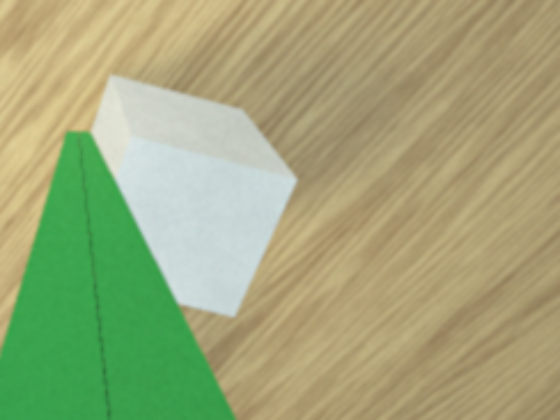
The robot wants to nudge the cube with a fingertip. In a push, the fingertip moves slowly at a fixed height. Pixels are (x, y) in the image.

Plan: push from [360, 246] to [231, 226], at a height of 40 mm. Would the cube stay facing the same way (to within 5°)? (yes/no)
yes
